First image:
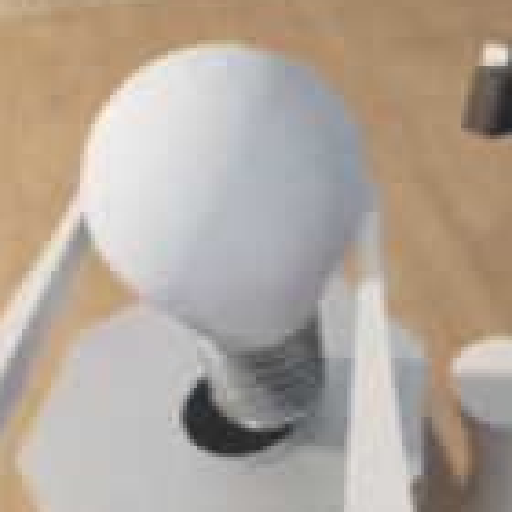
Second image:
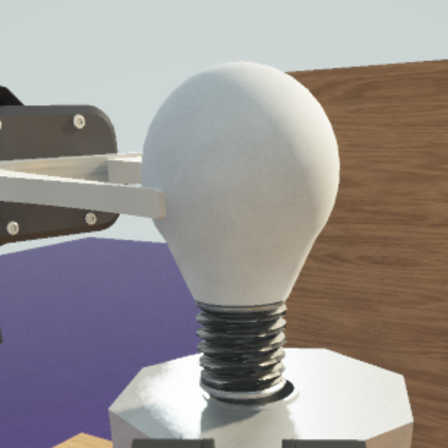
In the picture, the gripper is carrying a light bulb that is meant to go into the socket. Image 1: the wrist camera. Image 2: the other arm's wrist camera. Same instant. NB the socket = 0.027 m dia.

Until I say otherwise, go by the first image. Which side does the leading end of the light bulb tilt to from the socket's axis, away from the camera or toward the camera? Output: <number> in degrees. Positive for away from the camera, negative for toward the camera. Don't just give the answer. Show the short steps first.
Leading end at (270, 382)
50 mm back along its center line: (235, 211)
If it were straight, that would be at (244, 207)
The difference has a component of 2.0 px toward the camera
At about 3.26 px/mm, that's 2.0 / 3.26 = 0.6 mm
Its top leans asin(0.6 / 50) = 1° that way, so its leading end points away from the camera
So: 1
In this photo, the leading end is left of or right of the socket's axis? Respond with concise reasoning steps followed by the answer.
Leading end at (270, 382), socket at (242, 406)
Gap along the axis ≈ 3.4 mm
Pushed straight in, it lands at (272, 392)
Its miss has a component of 31.6 px right
Scale that way ≈ 4.56 px/mm
Offset = 31.6 / 4.56 = 6.9 mm
So: right
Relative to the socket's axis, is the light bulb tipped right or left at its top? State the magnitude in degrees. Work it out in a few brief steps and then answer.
Leading end at (270, 382)
50 mm back along its center line: (235, 211)
If it were straight, that would be at (244, 207)
The difference has a component of 9.7 px left
At about 5.43 px/mm, that's 9.7 / 5.43 = 1.8 mm
Its top leans asin(1.8 / 50) = 2° that way, so its leading end points right
So: left, 2 degrees
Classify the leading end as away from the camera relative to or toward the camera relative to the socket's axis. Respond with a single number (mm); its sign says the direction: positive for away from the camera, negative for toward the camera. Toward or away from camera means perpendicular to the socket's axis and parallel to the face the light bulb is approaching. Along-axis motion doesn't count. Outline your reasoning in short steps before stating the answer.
The first image: leading end at (270, 382), socket at (242, 406)
The second image: leading end at (241, 385), socket at (250, 387)
Let g be the gap along the axis, d the offset away from the first image's camera, and s the offset to the right in the first image
s ≈ 6.9 mm
In the first image it looks 3.5 mm out along the axis: 0.64 g + 0.77 d - 0.02 s = 3.5
In the second image it looks 0.7 mm out along the axis: 0.93 g - 0.21 d - 0.3 s = 0.7
Solving: g = 3.4 mm, d = 1.9 mm
So: 1.9
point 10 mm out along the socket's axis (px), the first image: (237, 376)
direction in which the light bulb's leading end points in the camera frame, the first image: [0.04, 0.79, 0.61]
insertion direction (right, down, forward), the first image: [0.01, 0.80, 0.60]
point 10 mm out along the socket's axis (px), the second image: (249, 356)
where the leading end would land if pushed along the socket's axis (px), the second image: (241, 396)
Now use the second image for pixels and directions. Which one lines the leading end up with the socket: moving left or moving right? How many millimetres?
right, 2.5 mm
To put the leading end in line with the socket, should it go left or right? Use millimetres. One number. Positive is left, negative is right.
-2.5
